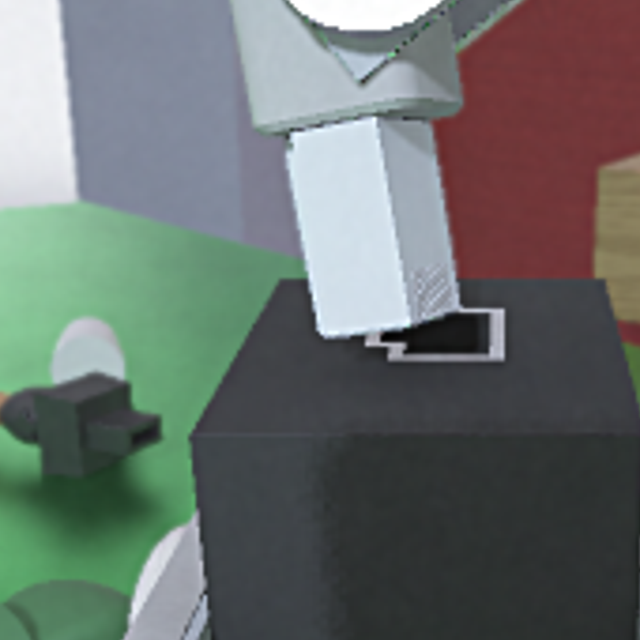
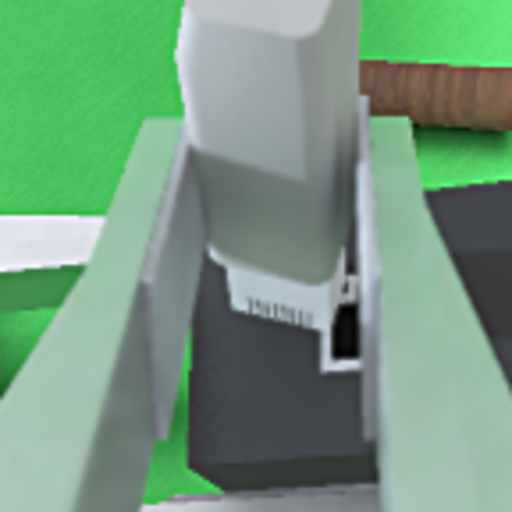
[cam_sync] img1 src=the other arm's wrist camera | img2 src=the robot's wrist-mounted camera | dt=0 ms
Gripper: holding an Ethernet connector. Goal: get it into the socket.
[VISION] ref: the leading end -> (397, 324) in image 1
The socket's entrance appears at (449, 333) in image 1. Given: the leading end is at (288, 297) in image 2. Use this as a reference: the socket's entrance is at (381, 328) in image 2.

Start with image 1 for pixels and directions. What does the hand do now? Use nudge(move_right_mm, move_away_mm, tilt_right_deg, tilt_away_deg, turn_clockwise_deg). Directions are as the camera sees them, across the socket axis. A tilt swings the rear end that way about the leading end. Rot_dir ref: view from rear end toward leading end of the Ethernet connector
nudge(4.1, 9.9, 8, -13, -16)
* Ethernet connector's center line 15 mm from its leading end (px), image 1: (363, 124)
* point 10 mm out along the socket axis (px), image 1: (446, 215)
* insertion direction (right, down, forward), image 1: [0.00, 0.90, 0.44]
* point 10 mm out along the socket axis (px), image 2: (364, 299)
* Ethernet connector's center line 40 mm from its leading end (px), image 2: (273, 79)
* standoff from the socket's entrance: 4 mm
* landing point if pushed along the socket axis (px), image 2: (297, 307)
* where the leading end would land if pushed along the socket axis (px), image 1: (399, 371)
